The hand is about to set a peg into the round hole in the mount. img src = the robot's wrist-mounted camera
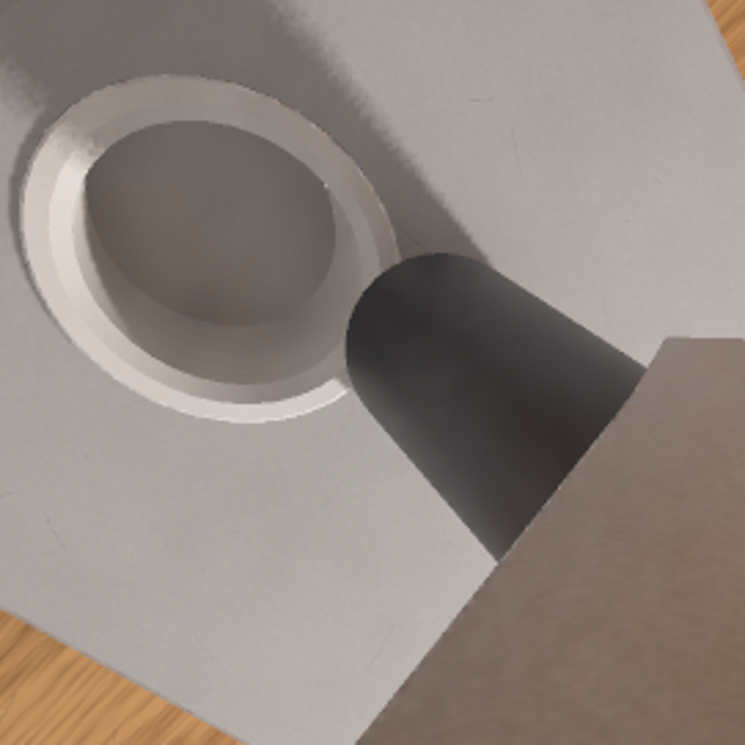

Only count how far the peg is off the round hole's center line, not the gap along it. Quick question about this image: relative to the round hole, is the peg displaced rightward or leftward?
It's displaced rightward.
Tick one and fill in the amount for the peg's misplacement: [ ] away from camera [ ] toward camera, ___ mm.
Away from camera, 18.2 mm
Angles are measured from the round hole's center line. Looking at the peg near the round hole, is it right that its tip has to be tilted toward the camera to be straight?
No
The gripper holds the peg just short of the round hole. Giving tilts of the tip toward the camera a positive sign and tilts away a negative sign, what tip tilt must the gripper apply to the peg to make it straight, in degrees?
-2.6°
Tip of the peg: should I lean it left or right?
Right.
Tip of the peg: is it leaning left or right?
Left.
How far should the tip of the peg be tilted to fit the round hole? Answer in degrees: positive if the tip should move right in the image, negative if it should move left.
+6.8°
